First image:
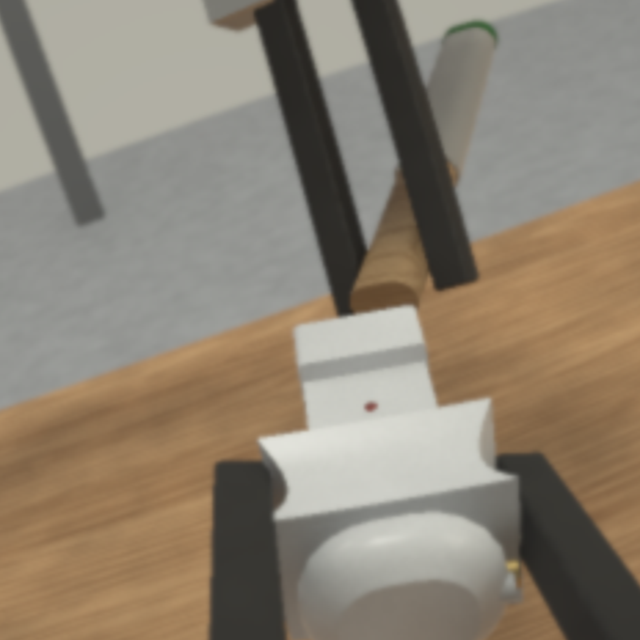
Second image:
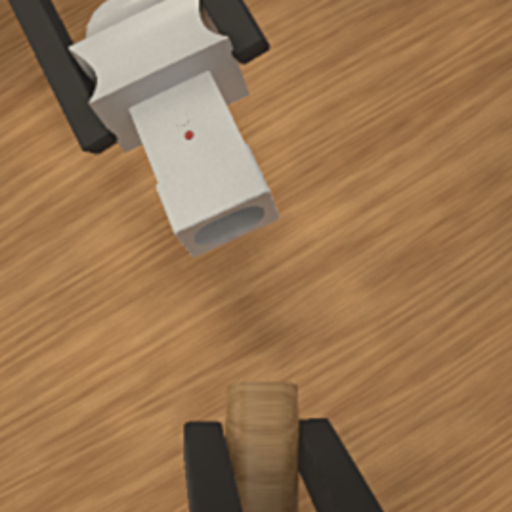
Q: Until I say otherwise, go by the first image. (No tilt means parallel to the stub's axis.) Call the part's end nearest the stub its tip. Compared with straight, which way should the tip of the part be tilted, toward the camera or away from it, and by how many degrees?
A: Toward the camera, 13°
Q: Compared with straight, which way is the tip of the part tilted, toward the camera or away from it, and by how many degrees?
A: Away from the camera, 13°
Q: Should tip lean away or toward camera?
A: toward
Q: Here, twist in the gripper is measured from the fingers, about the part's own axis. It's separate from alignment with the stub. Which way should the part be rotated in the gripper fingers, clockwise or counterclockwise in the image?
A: Clockwise
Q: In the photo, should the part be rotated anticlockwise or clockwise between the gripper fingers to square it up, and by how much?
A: It should be rotated 11° clockwise between the fingers.
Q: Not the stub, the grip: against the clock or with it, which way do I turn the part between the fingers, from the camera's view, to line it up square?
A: with
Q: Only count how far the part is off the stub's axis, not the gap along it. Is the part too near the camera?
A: Yes
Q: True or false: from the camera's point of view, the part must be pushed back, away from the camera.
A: True
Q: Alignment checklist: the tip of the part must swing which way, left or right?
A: right
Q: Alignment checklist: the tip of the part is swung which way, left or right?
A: left
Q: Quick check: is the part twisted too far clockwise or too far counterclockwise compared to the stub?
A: clockwise
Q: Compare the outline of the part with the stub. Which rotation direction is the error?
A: Clockwise
